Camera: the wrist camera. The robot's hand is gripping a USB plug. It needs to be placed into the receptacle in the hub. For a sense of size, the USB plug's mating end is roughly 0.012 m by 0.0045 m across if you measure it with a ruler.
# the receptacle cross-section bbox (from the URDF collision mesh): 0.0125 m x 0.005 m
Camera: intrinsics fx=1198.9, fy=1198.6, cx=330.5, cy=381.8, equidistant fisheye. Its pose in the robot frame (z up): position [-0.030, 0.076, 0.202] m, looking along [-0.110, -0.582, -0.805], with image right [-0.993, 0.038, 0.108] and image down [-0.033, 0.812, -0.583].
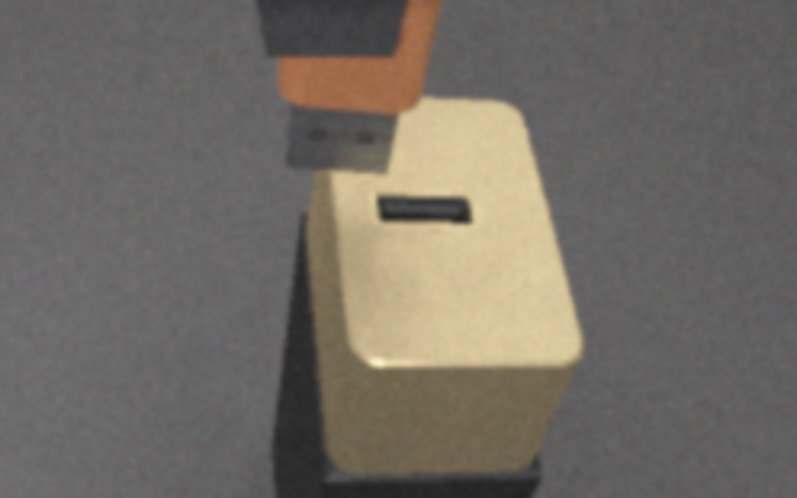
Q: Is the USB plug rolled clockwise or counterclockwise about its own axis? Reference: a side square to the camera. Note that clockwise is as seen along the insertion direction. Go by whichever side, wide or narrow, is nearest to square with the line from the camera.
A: counterclockwise
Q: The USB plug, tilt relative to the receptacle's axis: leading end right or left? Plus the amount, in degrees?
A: 0 deg
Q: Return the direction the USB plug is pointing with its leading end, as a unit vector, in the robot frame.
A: [0.00, 0.00, -1.00]
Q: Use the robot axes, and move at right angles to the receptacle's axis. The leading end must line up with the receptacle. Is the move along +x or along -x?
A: -x
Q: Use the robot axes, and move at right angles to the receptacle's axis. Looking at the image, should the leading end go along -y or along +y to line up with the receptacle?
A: -y
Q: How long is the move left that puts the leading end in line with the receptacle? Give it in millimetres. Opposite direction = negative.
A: -12
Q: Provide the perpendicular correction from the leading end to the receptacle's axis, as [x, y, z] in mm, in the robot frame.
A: [-12.9, -4.1, 0.0]
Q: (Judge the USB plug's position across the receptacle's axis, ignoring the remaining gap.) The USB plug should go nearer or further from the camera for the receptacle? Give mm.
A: Further, 7 mm.
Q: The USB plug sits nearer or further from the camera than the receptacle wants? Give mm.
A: Nearer, 7 mm.
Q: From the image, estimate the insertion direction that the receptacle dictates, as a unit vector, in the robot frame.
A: [0.00, 0.00, -1.00]
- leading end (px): (336, 159)
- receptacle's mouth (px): (424, 209)
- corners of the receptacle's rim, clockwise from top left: (374, 194), (468, 197), (474, 224), (378, 222)
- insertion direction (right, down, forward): [-0.11, 0.58, 0.81]
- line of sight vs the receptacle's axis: 45 deg
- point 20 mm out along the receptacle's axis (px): (452, 92)
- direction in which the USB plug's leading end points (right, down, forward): [-0.11, 0.58, 0.81]
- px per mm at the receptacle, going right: 7.8
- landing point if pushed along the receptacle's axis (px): (325, 227)
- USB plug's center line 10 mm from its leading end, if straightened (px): (346, 95)
